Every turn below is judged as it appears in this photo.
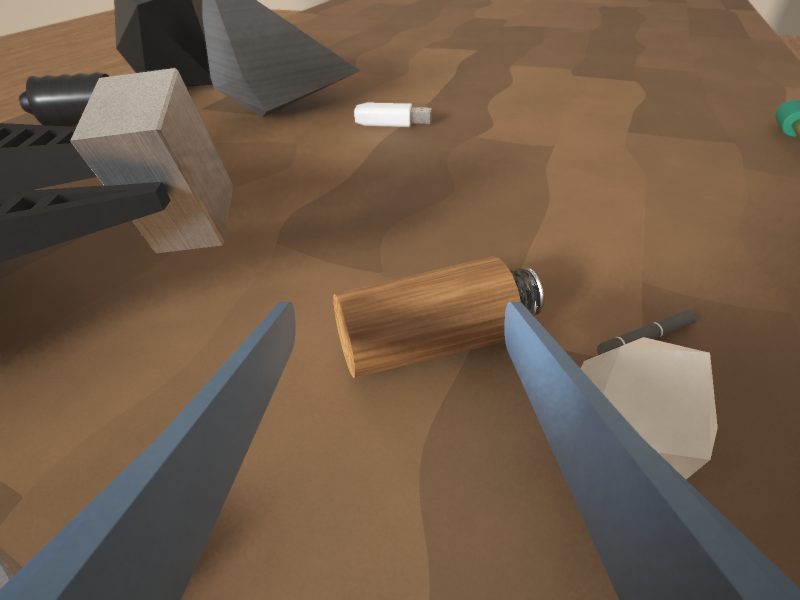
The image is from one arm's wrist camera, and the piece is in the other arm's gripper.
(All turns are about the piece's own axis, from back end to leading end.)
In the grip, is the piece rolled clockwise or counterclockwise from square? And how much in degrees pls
16° counterclockwise

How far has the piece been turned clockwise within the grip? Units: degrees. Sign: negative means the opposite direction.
-16
